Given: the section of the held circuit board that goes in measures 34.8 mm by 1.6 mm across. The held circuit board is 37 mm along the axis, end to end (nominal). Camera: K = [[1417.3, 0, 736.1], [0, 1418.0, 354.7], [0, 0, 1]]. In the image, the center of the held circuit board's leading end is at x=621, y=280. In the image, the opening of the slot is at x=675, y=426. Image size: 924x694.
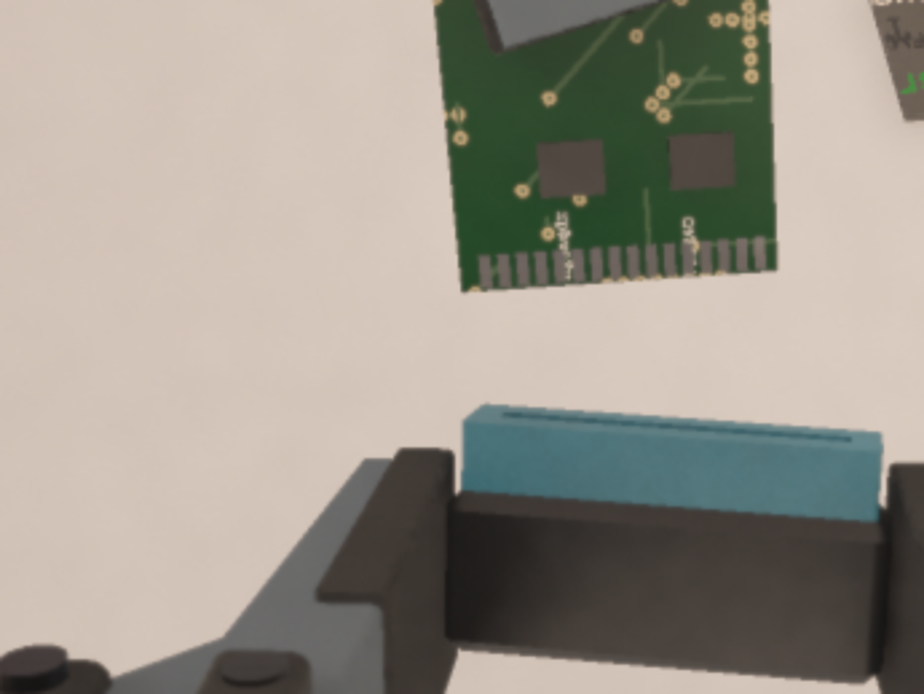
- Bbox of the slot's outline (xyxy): [499, 412, 851, 441]
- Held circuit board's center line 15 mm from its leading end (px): x=612, y=144
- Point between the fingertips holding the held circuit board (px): x=605, y=21
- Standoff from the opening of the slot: 12.1 mm
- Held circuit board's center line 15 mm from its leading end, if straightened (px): x=626, y=143
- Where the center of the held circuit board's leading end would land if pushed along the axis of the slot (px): x=617, y=388
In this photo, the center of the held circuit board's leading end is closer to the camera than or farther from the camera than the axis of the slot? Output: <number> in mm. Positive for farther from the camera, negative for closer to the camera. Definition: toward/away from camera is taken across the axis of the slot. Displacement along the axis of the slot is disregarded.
17.2
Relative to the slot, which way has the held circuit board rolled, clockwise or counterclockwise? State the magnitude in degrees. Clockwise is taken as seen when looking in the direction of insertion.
13° counterclockwise
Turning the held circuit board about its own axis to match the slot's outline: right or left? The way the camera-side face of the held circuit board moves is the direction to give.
Left
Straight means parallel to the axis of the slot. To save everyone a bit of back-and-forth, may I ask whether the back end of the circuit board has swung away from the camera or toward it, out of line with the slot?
Toward
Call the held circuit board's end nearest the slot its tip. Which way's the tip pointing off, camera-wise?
Away from the camera.
